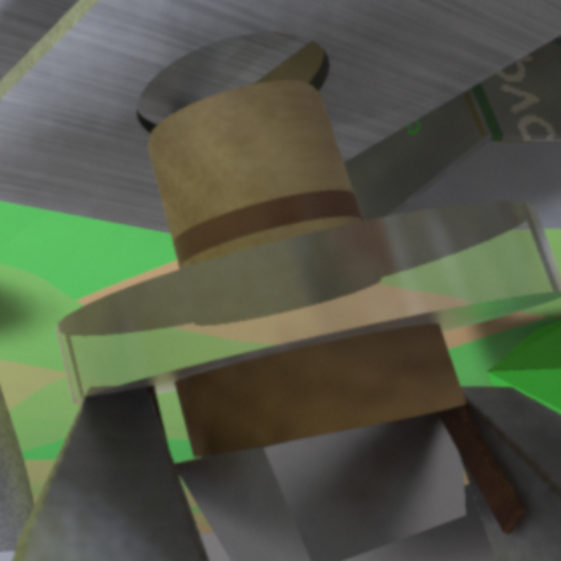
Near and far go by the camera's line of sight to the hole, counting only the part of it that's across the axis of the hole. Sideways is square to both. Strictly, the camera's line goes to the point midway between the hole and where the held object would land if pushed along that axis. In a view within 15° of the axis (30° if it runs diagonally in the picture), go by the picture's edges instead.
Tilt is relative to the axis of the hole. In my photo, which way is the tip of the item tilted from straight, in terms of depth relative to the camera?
Toward the camera
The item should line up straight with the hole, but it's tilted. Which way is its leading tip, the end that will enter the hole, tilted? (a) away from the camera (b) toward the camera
b
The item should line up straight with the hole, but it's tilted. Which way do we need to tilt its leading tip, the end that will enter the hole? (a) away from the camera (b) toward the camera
a
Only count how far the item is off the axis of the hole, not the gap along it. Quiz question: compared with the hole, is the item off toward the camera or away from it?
Away from it
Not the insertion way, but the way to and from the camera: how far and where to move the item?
2 mm closer to the camera
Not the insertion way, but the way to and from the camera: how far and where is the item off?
2 mm too far from the camera
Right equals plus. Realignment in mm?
1 mm
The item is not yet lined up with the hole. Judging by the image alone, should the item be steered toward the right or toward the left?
Toward the right
